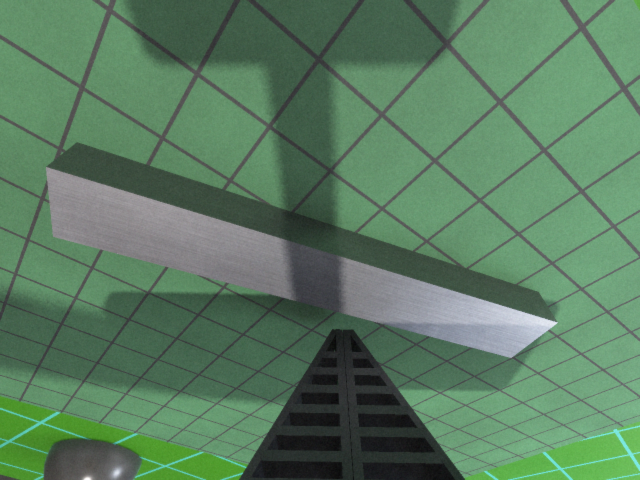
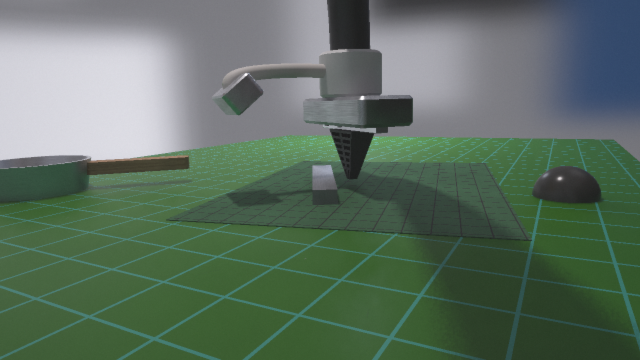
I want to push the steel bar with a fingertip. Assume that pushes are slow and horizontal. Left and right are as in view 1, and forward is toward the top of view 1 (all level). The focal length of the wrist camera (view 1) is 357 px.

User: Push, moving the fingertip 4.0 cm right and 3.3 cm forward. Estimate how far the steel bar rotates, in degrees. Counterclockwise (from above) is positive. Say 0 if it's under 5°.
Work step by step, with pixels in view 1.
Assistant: The push goes from [341, 336] to [471, 274].
In view 1, it goes mostly right.
The center of mass is at [330, 268].
The push's line passes below the center of mass.
Pushing right, below the center of mass, turns it counterclockwise.
Answer: 21
